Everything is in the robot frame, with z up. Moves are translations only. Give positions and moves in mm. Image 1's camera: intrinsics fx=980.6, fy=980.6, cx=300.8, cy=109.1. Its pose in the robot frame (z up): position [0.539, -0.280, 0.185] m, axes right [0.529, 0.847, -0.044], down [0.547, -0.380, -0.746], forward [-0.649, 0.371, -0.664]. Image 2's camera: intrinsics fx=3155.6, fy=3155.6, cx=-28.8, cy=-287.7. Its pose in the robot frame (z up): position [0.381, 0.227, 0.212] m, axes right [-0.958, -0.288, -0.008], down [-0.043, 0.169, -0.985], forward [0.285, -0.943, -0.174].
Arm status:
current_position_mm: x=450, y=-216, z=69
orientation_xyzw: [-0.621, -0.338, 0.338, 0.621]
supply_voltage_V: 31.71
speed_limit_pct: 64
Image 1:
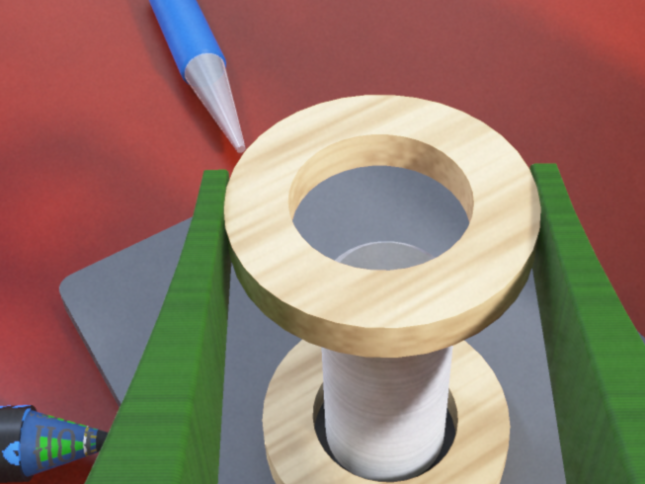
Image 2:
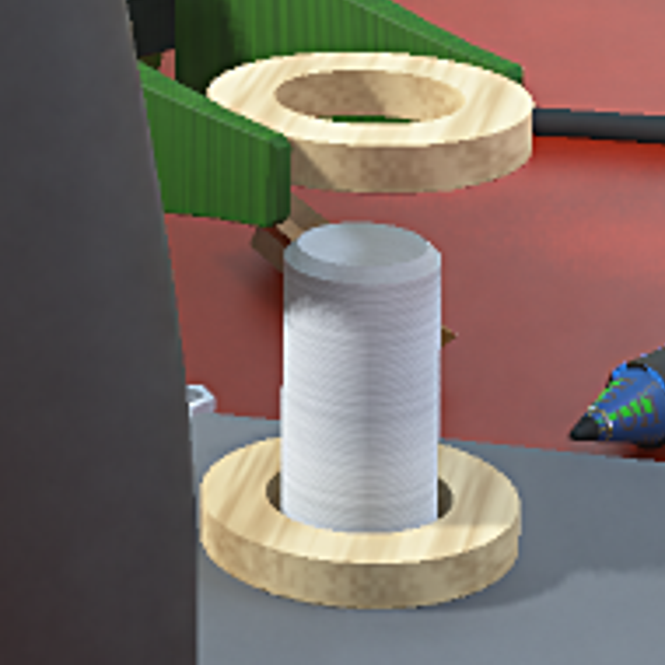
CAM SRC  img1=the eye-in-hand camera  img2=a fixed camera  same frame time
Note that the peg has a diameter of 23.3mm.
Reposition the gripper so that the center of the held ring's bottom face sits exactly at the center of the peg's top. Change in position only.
x=0, y=2, z=-15
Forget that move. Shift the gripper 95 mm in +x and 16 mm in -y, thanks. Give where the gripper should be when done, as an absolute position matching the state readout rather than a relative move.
x=545, y=-232, z=69
